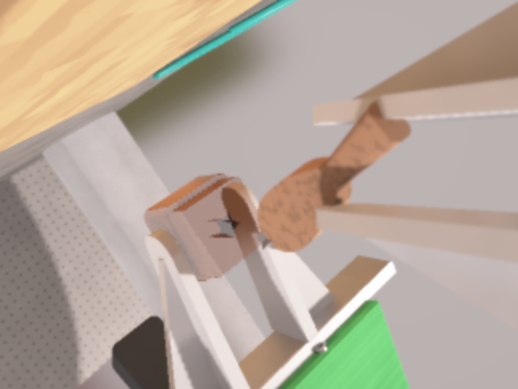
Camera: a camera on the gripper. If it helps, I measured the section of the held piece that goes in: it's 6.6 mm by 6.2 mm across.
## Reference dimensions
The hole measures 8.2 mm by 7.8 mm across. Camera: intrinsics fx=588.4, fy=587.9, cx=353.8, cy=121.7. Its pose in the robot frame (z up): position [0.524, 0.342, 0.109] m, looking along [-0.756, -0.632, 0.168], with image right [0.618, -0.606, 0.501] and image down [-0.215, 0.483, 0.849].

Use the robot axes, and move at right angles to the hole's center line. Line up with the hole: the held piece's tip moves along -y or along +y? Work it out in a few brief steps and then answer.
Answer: Move down in the image ≈ -4.4 mm, along [-0.08, 0.61, 0.79]
Move farther from the camera ≈ 2.6 mm, along [-0.06, -0.79, 0.60]
y: -4.4 × 0.61 + 2.6 × -0.79 = -4.7 mm
Answer: -y
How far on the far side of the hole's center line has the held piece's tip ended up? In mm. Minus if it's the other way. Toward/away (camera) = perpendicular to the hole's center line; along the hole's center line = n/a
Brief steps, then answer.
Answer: Tip at [265, 242], hole at [227, 226]
Gap along the axis ≈ 25.0 mm
Pushed straight in, it lands at [218, 240]
Its miss has a component of 7.9 px closer to the camera
Scale that way ≈ 2.97 px/mm
Offset = 7.9 / 2.97 = 2.7 mm
Answer: -2.7
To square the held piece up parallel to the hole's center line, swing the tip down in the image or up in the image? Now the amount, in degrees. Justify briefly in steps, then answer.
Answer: Tip at [265, 242]
50 mm back along its center line: [342, 166]
If it were straight, that would be at [401, 248]
The difference has a component of 79.3 px up in the image
At about 4.99 px/mm, that's 79.3 / 4.99 = 15.9 mm
Its back end leans asin(15.9 / 50) = 19° that way, so its tip points down in the image
Answer: Up, 19 degrees
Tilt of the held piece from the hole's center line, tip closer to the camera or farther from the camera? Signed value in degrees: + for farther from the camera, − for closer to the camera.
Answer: 15
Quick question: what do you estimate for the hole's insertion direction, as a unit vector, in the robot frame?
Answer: [-1.00, 0.00, -0.10]
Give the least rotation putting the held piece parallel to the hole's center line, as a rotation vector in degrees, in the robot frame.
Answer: [0, -24, 0]
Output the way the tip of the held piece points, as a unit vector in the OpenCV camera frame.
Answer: [-0.43, 0.47, 0.78]
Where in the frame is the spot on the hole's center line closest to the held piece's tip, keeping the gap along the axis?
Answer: [274, 226]
